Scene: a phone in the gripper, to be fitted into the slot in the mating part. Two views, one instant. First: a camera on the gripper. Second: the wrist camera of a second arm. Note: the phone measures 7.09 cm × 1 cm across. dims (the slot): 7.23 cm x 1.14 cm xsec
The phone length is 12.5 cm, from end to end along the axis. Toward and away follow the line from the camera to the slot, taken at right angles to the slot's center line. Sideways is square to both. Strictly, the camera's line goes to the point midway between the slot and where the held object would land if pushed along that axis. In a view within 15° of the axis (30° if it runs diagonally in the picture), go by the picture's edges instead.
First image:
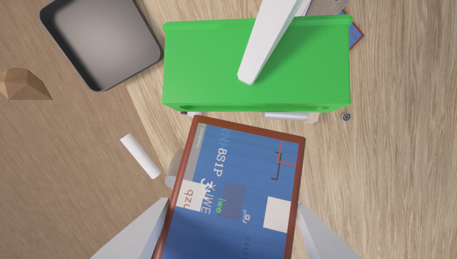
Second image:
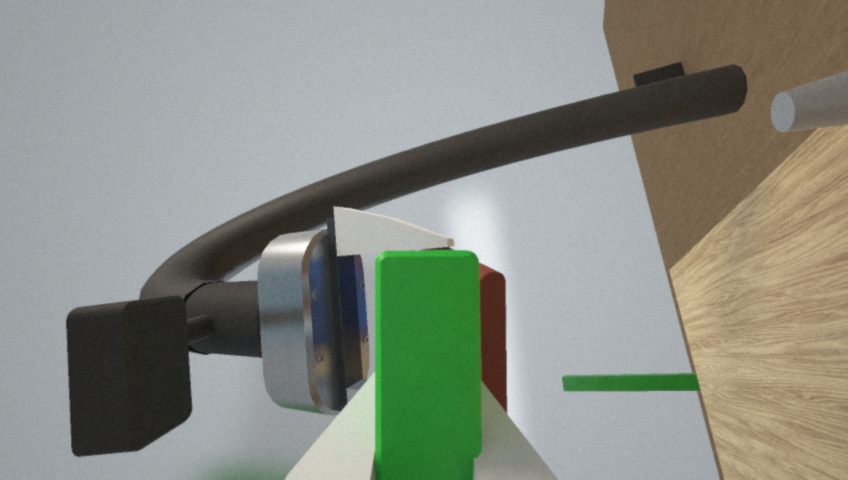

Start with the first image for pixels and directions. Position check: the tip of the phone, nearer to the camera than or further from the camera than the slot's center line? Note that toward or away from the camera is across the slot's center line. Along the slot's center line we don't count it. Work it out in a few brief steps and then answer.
The first image: leading end at [248, 127], slot at [251, 108]
The second image: leading end at [494, 367], slot at [422, 378]
Let g be the gap along the axis, d the offset away from the first image's camera, and s the offset to the right in the first image
s ≈ -1.3 mm
In the first image it looks 12.0 mm out along the axis: 0.98 g + 0.19 d = 12.0
In the second image it looks 26.6 mm across the axis (right is positive): 0.99 d - 0.12 s = 26.6
Solving: g = 7.1 mm, d = 26.7 mm
=> Further
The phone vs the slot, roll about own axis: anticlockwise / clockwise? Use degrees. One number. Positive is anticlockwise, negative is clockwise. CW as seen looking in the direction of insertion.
-4
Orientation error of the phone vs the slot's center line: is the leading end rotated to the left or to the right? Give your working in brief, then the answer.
Leading end at [248, 127]
50 mm back along its center line: [231, 210]
If it were straight, that would be at [247, 209]
The difference has a component of 14.9 px to the left
At about 1.71 px/mm, that's 14.9 / 1.71 = 8.7 mm
Its back end leans asin(8.7 / 50) = 10° that way, so its leading end points to the right
=> Right
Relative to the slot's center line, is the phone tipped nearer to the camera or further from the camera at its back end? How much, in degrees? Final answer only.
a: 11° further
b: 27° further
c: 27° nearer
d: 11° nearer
d
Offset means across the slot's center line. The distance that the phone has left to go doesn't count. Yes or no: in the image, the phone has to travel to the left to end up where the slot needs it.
No
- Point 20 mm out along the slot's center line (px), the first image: [250, 148]
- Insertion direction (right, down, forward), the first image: [0.02, -1.00, 0.08]
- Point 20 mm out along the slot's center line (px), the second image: [420, 361]
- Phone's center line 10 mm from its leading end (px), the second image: [483, 355]
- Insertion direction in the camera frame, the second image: [0.04, -0.05, -1.00]
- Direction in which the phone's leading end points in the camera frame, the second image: [0.23, 0.13, -0.96]
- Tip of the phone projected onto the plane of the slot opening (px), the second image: [499, 373]
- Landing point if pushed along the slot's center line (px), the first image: [248, 116]
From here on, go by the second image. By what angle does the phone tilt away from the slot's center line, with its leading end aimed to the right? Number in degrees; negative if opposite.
6
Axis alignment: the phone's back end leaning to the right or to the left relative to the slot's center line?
Left
